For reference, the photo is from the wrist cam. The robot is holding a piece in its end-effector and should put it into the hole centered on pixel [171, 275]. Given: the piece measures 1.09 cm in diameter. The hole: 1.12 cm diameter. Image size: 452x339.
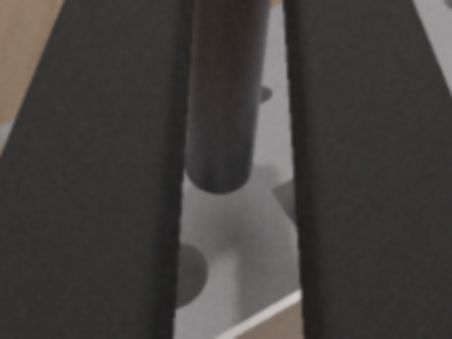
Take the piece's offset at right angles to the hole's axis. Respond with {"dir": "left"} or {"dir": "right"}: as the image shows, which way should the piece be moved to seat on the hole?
{"dir": "left"}

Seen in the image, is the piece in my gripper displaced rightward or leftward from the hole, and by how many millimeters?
Rightward, 10.7 mm

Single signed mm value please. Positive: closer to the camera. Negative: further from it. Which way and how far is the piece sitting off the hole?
-10.7

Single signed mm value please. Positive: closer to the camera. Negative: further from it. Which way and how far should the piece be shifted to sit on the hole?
10.7

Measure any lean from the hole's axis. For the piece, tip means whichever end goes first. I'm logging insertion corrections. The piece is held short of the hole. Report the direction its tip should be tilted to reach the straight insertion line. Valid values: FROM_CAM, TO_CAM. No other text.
TO_CAM

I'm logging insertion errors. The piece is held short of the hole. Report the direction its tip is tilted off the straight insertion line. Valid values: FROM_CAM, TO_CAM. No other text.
FROM_CAM

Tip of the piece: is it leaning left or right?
Left.

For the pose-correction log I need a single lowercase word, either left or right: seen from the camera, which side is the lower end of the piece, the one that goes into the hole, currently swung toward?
left
